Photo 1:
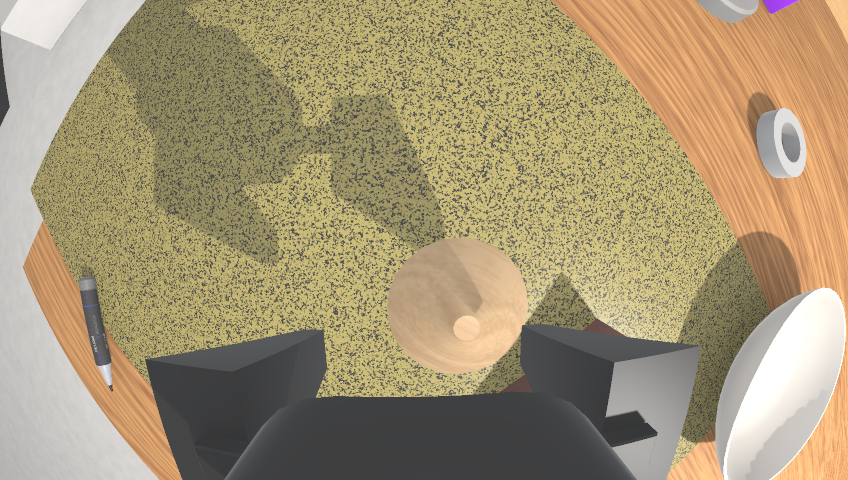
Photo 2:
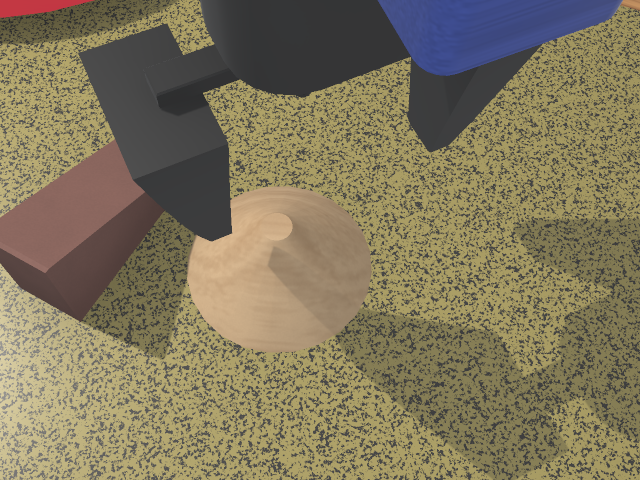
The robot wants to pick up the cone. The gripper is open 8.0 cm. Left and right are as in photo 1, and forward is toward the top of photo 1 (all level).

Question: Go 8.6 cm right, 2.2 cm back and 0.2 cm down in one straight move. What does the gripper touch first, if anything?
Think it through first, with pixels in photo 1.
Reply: Path of the gripper's tip: (423, 349) to (607, 380)
Height above the table: 5.7 cm to 5.4 cm
Nothing is in the way.
Answer: Nothing
